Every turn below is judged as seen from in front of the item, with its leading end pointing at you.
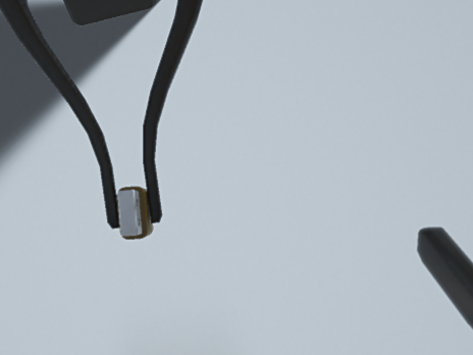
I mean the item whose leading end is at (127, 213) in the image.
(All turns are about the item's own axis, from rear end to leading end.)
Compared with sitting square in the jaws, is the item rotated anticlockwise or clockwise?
Clockwise

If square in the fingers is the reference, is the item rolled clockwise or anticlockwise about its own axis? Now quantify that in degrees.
3° clockwise
